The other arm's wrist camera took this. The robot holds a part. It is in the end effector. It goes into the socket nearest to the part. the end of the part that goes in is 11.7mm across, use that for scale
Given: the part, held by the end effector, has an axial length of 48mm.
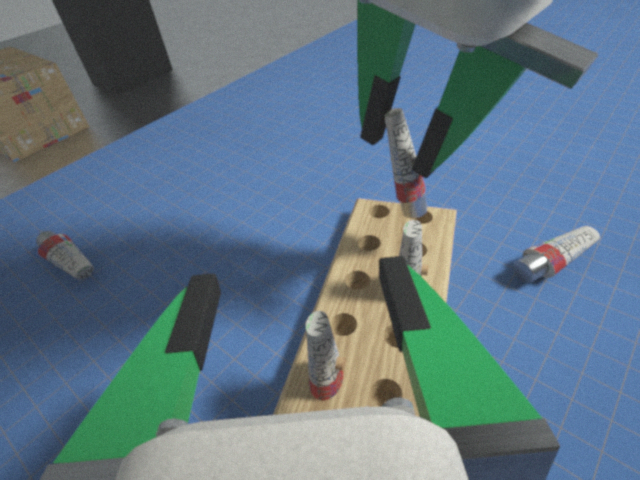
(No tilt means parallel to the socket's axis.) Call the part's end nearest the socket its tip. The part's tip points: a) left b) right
b
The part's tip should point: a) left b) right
a
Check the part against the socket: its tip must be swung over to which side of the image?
Left
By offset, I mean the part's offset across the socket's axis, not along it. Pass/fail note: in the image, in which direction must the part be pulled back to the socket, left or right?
Right
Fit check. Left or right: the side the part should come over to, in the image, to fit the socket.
Right
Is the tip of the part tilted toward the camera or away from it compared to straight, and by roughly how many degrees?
Toward the camera, 8°
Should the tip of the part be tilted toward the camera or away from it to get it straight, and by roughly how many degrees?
Away from the camera, 8°
